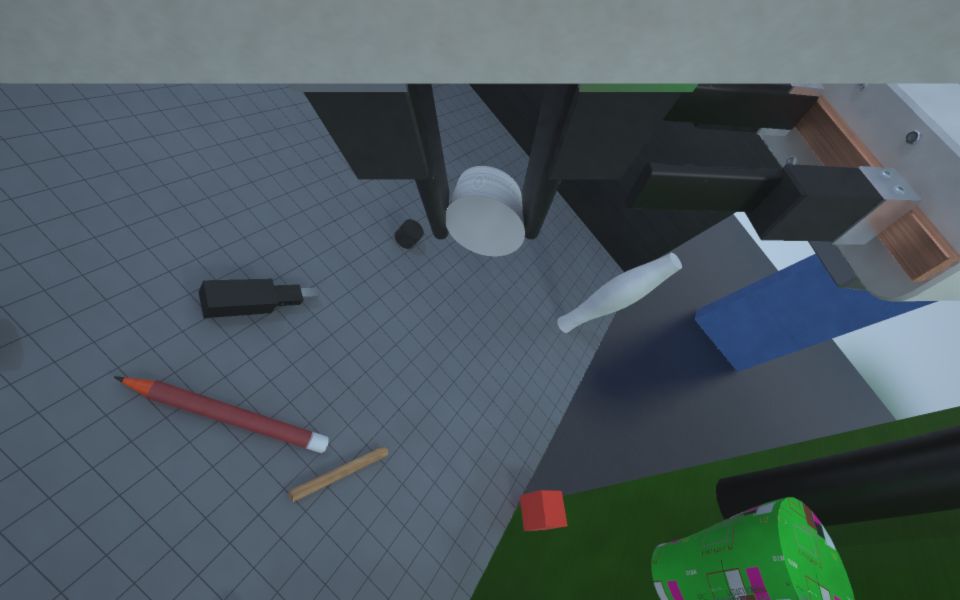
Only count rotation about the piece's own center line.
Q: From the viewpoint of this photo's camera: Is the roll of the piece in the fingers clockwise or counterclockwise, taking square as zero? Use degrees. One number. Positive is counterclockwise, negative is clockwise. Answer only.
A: -22.2
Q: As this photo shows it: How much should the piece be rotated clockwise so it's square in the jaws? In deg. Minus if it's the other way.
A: -22.2
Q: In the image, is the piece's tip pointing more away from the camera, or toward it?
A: away
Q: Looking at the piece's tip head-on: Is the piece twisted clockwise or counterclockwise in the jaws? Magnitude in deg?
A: 22.2° counterclockwise
